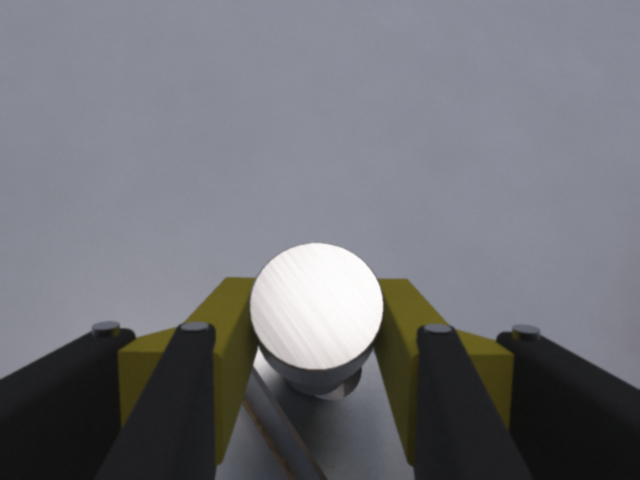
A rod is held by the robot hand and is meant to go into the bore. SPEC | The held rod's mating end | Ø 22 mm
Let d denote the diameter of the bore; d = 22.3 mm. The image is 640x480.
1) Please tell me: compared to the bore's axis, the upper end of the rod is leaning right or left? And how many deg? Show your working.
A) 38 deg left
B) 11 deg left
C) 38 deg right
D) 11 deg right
Tip at [316, 360]
50 mm back along its center line: [316, 309]
If it were straight, that would be at [355, 292]
The difference has a component of 38.3 px left
At about 4.08 px/mm, that's 38.3 / 4.08 = 9.4 mm
Its upper end leans asin(9.4 / 50) = 11° that way, so its tip points right
Answer: B
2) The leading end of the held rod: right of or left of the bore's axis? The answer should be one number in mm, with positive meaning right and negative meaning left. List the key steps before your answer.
Tip at [316, 360], bore at [329, 365]
Gap along the axis ≈ 3.9 mm
Pushed straight in, it lands at [313, 364]
Its miss has a component of 15.3 px left
Scale that way ≈ 3.01 px/mm
Offset = 15.3 / 3.01 = 5.1 mm
Answer: -5.1
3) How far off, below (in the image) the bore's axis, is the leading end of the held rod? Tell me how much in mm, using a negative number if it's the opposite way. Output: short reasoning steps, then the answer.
Tip at [316, 360], bore at [329, 365]
Gap along the axis ≈ 3.9 mm
Pushed straight in, it lands at [313, 364]
Its miss has a component of 0.2 px up in the image
Scale that way ≈ 2.98 px/mm
Offset = 0.2 / 2.98 = 0.1 mm
Answer: -0.1
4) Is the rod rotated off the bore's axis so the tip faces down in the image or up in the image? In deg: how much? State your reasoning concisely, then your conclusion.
Tip at [316, 360]
50 mm back along its center line: [316, 309]
If it were straight, that would be at [355, 292]
The difference has a component of 18.3 px down in the image
At about 3.8 px/mm, that's 18.3 / 3.8 = 4.8 mm
Its upper end leans asin(4.8 / 50) = 6° that way, so its tip points up in the image
Answer: up, 6 deg
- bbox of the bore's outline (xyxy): [295, 333, 361, 399]
